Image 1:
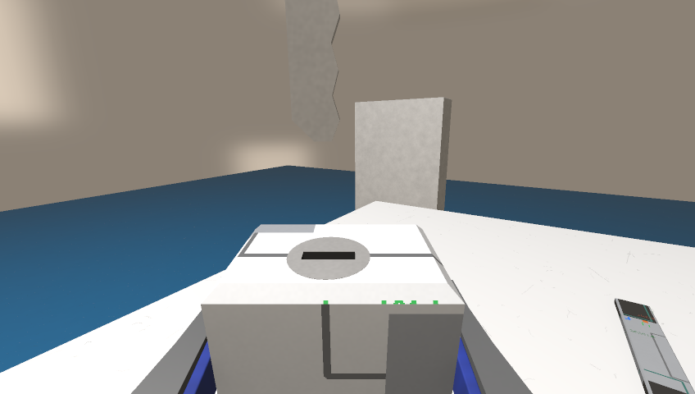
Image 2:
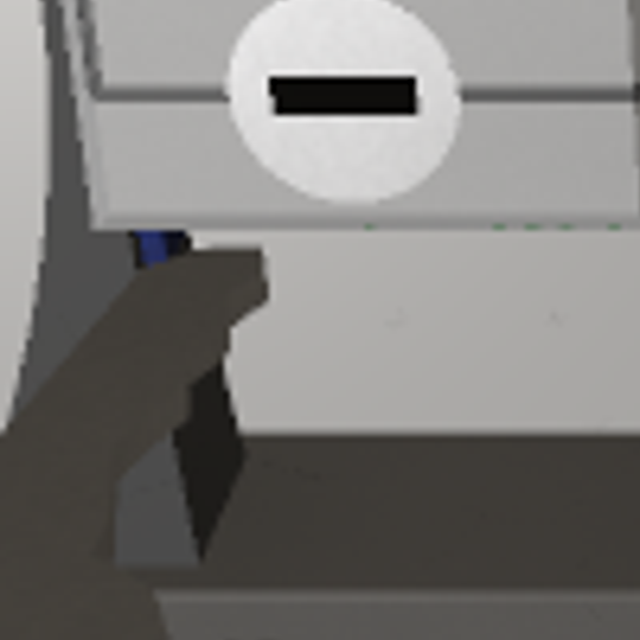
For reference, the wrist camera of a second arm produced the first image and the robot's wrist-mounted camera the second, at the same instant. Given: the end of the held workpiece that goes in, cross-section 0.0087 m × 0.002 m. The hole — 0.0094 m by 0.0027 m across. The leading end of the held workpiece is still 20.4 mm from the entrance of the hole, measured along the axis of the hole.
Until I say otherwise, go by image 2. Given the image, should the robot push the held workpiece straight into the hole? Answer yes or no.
No. Move the held workpiece 2 mm toward the top of the picture. Then guide it straight in.
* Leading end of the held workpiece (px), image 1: (323, 140)
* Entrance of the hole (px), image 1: (328, 255)
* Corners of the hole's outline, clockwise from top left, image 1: (303, 251), (355, 251), (355, 259), (301, 259)
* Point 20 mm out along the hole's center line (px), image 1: (325, 141)
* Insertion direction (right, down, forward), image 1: [0.00, 0.95, 0.31]
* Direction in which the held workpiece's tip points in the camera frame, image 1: [0.00, 0.95, 0.31]
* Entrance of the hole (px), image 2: (344, 96)
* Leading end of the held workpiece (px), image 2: (240, 261)
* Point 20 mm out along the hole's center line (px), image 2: (242, 224)
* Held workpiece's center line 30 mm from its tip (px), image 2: (24, 542)
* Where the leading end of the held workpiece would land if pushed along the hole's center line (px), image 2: (344, 126)
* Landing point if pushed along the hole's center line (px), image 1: (326, 261)
